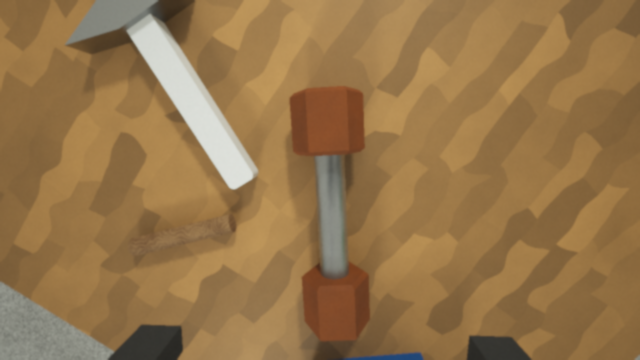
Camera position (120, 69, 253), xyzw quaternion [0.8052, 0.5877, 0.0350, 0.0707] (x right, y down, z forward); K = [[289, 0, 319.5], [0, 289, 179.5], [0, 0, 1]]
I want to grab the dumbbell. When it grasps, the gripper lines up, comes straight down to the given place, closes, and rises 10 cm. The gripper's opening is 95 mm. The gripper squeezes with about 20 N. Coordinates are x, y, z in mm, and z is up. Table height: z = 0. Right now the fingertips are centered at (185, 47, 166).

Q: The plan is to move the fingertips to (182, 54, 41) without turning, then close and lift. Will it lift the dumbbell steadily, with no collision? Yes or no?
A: No

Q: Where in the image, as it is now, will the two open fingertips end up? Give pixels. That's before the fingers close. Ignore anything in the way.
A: (271, 217) and (396, 220)

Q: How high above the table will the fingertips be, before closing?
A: 41 mm

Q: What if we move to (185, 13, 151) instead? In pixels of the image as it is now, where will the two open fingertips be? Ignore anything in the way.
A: (123, 333) and (361, 341)

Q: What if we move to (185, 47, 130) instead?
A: (221, 283) and (429, 289)

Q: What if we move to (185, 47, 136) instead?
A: (217, 289) and (433, 296)

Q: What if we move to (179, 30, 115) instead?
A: (196, 266) and (382, 271)

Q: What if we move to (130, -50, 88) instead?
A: (66, 209) and (222, 213)
